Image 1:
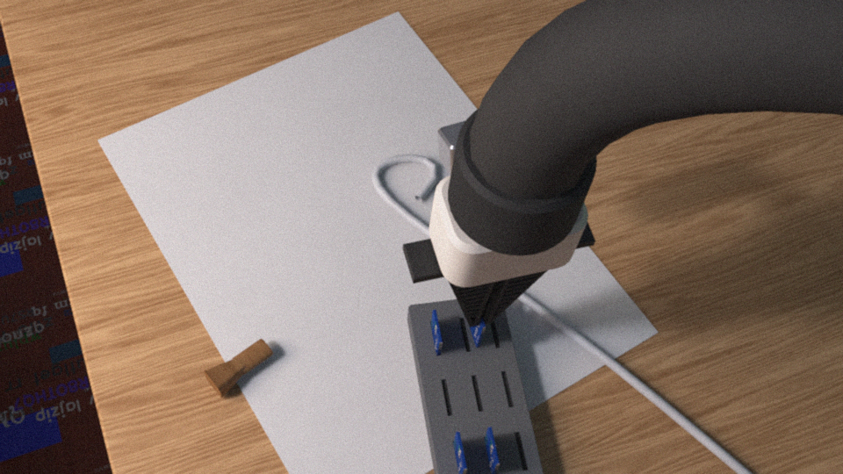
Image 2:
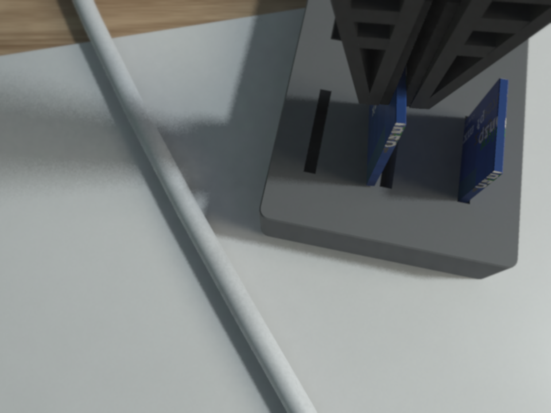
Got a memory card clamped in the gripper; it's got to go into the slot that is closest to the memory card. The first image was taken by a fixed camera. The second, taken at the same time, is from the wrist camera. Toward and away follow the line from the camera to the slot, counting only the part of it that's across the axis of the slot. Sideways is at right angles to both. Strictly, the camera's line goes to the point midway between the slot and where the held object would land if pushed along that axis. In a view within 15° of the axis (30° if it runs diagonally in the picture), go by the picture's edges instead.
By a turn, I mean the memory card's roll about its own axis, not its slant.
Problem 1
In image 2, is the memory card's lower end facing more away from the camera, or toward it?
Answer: away
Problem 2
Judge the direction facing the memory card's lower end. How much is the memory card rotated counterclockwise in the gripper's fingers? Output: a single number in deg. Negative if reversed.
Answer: 0
